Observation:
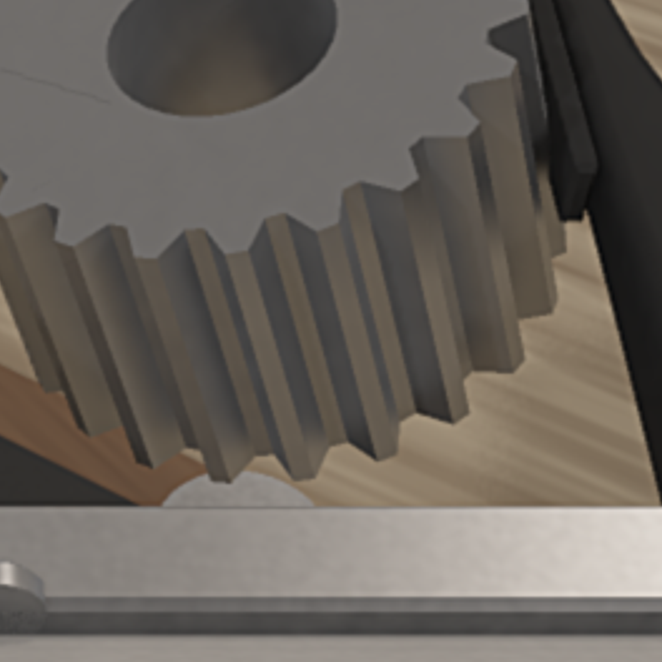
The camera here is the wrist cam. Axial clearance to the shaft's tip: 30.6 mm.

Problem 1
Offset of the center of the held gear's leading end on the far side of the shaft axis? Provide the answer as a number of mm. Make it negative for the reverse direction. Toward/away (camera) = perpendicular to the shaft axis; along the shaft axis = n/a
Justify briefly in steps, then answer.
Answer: Lower end at x=284, y=261, shaft at x=242, y=541
Gap along the axis ≈ 30.6 mm
Pushed straight on, it lands at x=241, y=541
Its miss has a component of 0.2 px nearer to the camera
Scale that way ≈ 10.73 px/mm
Offset = 0.2 / 10.73 = 0.0 mm
Answer: 0.0

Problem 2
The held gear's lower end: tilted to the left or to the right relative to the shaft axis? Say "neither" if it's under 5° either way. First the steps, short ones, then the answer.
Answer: Lower end at x=284, y=261
20 mm back along its center line: x=223, y=43
If it were straight, that would be at x=318, y=34
The difference has a component of 93.0 px to the left
At about 16.59 px/mm, that's 93.0 / 16.59 = 5.6 mm
Its upper end leans asin(5.6 / 20) = 16° that way, so its lower end points to the right
Answer: Right

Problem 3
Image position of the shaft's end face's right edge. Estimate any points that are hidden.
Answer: x=332, y=557

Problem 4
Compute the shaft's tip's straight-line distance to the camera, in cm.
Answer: 18.7 cm

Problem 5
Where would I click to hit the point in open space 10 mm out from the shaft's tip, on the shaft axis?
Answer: x=255, y=457

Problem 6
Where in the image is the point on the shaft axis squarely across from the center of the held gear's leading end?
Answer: x=285, y=261
